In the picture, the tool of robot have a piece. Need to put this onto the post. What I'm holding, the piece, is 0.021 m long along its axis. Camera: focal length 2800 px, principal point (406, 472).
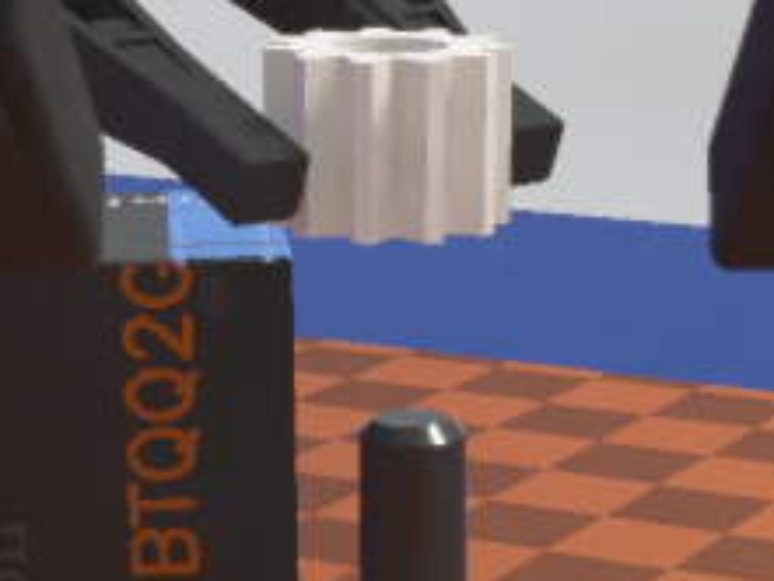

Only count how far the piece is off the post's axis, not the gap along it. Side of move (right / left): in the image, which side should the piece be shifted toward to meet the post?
Right
